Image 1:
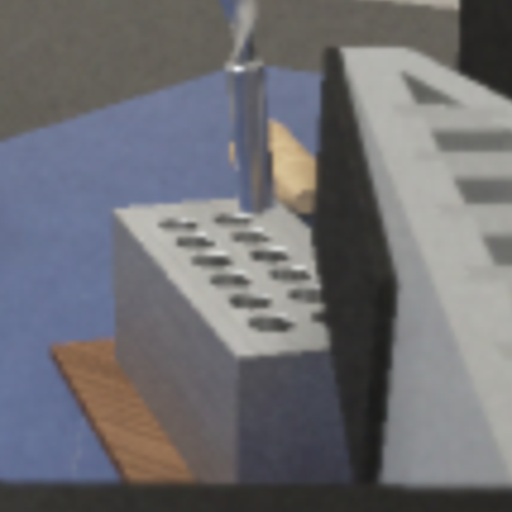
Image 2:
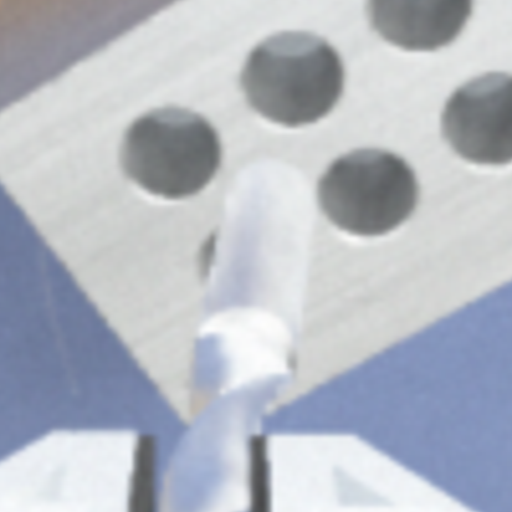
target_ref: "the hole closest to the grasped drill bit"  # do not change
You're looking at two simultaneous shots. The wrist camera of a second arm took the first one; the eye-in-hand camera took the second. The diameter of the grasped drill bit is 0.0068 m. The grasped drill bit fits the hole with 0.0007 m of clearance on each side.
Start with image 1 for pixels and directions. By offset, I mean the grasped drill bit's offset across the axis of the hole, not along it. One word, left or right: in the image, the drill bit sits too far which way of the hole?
right
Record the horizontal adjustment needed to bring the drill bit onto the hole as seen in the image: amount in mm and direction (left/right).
1.2 mm left
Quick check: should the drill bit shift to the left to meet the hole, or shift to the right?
It should shift to the left.
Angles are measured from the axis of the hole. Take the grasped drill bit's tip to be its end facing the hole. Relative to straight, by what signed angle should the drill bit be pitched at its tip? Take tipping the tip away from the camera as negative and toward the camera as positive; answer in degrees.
+3°
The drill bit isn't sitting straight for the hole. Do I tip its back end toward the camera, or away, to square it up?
Away
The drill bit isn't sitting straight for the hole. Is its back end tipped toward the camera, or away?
Toward
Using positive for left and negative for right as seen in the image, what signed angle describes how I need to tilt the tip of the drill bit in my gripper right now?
5°
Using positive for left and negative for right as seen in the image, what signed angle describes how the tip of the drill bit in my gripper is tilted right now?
-5°
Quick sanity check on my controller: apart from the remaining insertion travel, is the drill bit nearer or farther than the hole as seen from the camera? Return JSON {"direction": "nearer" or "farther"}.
{"direction": "nearer"}
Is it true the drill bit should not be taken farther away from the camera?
No
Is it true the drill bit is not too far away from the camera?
Yes
